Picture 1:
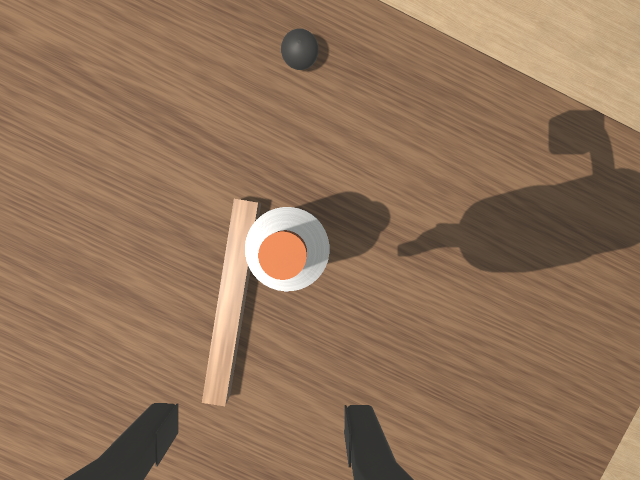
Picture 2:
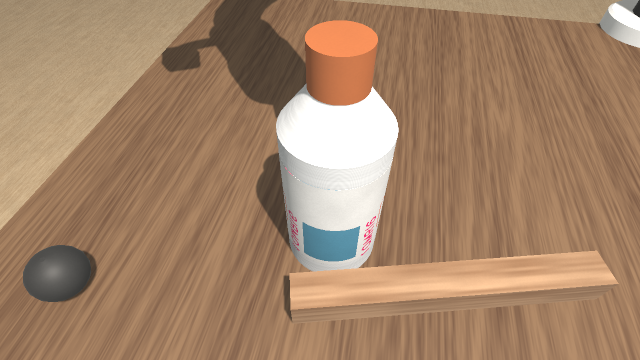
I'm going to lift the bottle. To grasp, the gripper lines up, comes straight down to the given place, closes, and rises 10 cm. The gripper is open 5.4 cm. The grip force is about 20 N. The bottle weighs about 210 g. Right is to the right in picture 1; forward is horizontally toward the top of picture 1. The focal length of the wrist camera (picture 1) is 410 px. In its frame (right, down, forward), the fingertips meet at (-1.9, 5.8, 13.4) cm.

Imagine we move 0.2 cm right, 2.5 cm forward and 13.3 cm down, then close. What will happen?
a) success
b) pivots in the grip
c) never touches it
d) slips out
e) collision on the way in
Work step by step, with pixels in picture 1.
Open fingertips: (248, 278) and (332, 279)
Their height above the table: 11.6 cm
Way in: clear.
The fingers overlap it by 2.7 cm from their tips.
They meet a corner or a slope.
That's too steep for friction to hold.
Answer: d
